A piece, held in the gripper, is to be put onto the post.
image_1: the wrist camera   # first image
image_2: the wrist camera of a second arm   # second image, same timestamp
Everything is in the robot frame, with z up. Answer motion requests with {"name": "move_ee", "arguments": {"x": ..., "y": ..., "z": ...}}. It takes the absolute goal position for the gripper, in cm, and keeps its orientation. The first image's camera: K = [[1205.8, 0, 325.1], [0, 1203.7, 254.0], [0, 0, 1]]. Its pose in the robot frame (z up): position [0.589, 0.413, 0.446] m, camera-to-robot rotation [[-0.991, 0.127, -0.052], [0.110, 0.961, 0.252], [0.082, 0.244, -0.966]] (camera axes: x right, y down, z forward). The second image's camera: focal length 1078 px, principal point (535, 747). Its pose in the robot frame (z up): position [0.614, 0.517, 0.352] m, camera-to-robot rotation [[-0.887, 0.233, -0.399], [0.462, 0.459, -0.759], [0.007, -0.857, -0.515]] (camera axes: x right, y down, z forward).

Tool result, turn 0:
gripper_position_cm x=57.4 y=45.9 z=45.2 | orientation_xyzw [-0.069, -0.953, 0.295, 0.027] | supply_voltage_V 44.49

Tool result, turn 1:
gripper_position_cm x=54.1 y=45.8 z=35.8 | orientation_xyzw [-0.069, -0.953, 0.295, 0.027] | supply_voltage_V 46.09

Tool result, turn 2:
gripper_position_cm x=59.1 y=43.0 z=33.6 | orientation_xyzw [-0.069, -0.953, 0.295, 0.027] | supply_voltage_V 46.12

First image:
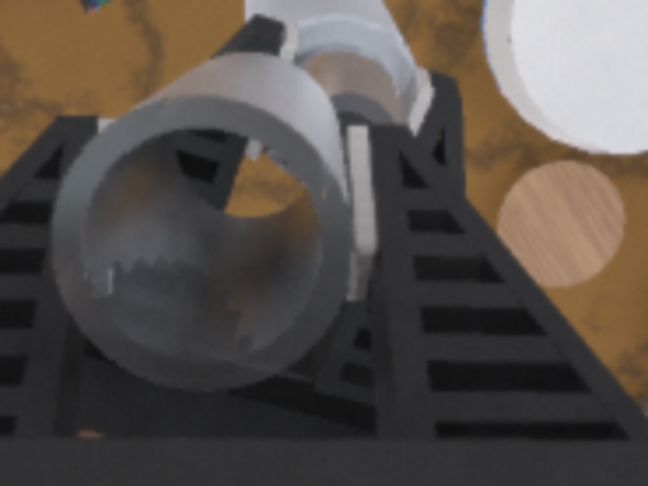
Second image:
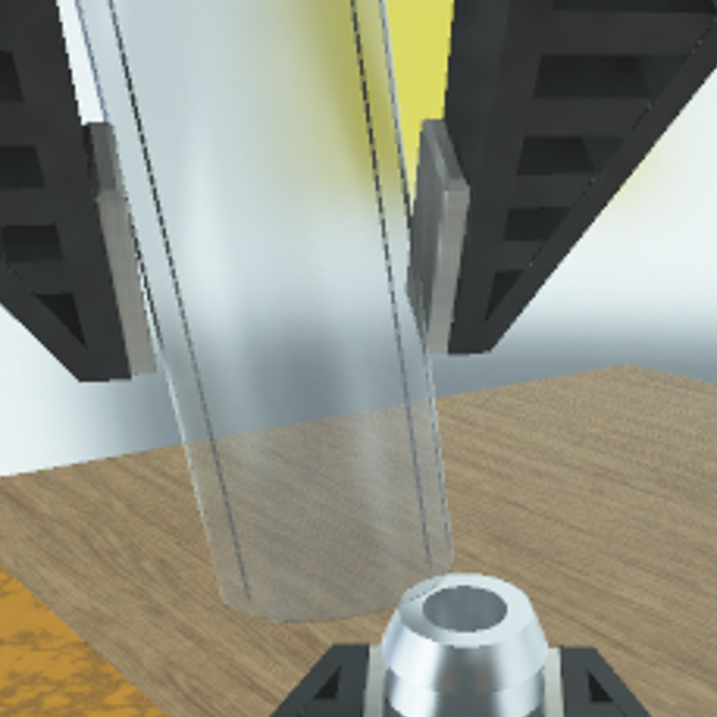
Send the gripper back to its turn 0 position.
{"name": "move_ee", "arguments": {"x": 57.4, "y": 45.9, "z": 45.2}}
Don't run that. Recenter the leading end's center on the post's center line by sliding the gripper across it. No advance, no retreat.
{"name": "move_ee", "arguments": {"x": 58.0, "y": 43.3, "z": 33.6}}
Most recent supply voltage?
46.12 V
